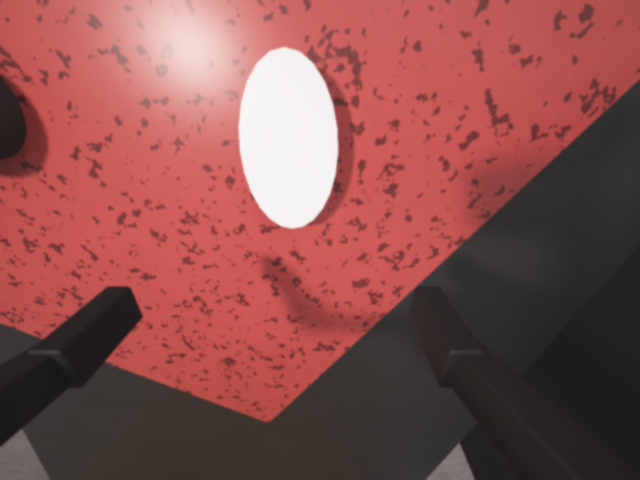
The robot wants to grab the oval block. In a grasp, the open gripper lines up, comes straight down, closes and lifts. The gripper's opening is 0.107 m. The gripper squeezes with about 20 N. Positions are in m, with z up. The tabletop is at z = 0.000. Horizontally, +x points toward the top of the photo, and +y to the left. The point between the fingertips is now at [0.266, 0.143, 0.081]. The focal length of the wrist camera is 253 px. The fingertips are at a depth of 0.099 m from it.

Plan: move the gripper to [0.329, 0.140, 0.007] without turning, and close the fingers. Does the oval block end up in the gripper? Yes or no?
Yes

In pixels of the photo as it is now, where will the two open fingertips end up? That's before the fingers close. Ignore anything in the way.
[193, 119] and [391, 119]
